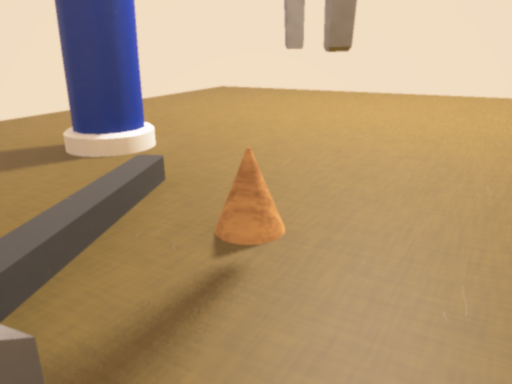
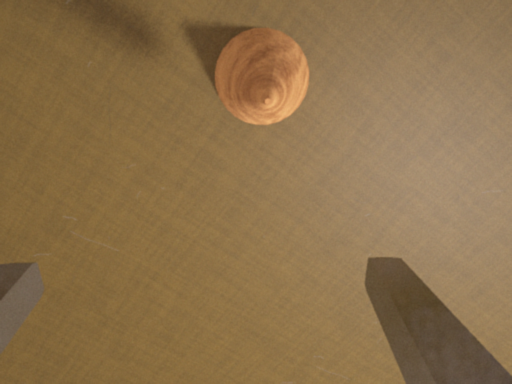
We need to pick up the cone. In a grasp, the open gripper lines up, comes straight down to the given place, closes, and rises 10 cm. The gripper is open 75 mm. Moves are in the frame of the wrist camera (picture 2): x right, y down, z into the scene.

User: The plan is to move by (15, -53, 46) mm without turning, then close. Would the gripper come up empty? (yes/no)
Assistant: no

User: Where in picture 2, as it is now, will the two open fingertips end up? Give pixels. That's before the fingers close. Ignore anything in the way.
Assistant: (156, 94) and (372, 92)

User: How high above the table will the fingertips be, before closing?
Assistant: 35 mm
